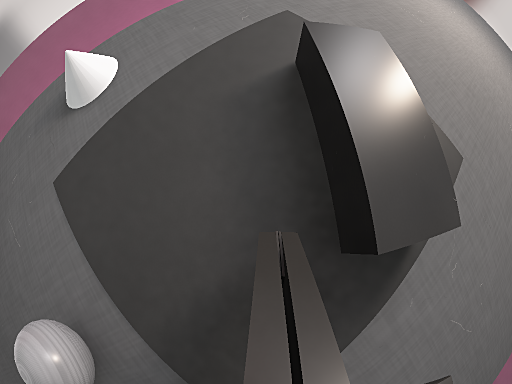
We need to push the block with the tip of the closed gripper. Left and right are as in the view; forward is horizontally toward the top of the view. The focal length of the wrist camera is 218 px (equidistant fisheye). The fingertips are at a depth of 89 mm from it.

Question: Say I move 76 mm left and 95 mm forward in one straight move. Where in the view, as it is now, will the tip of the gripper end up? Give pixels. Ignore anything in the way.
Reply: (149, 73)

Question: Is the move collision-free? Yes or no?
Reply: Yes

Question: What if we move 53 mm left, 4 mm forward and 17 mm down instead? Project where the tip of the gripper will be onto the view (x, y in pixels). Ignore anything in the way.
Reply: (170, 227)

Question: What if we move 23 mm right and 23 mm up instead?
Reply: (353, 231)

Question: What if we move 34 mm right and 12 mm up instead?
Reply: (364, 232)
